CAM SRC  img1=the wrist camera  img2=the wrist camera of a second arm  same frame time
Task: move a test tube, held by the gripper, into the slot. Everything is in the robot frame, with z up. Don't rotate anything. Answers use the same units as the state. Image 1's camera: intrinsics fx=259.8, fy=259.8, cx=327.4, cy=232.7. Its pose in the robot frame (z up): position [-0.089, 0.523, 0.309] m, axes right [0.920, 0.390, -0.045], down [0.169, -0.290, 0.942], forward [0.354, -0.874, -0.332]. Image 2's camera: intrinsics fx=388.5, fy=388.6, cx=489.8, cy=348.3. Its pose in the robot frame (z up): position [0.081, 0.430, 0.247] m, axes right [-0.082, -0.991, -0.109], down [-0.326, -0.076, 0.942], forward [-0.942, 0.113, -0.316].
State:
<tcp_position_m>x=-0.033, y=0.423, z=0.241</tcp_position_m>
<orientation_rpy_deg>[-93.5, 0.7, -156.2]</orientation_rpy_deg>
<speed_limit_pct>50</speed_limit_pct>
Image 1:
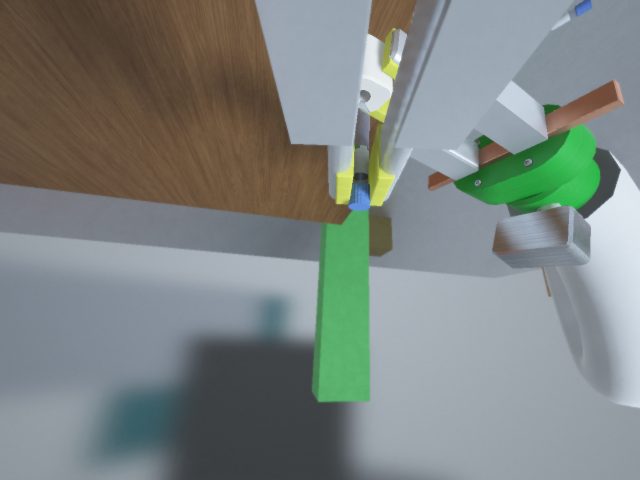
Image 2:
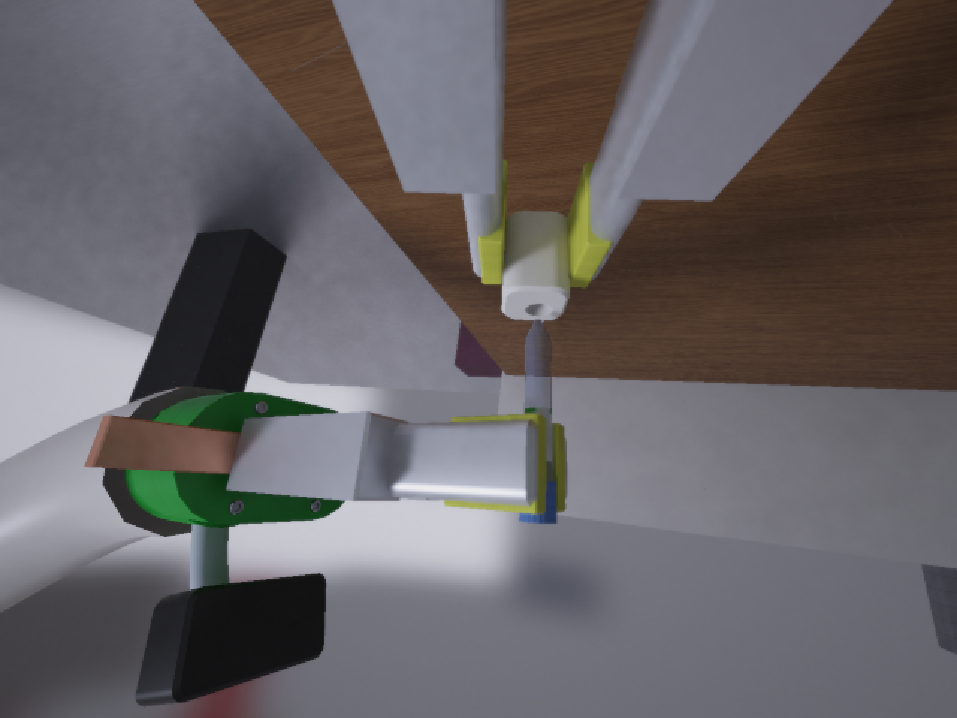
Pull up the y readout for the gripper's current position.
0.423 m

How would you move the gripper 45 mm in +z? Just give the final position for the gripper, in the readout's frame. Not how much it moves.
x=-0.033, y=0.423, z=0.286

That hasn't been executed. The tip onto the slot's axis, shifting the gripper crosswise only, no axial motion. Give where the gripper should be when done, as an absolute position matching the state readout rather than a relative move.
x=-0.033, y=0.423, z=0.241
